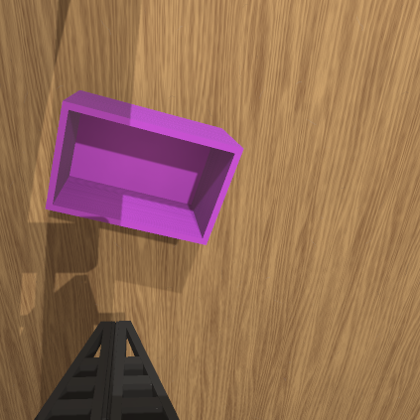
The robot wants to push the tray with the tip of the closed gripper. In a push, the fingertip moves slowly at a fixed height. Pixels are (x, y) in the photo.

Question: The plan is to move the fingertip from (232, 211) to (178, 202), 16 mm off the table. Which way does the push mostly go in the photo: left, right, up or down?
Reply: left

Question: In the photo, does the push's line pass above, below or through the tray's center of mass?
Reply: Below it

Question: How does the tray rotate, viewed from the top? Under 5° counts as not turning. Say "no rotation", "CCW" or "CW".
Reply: CW
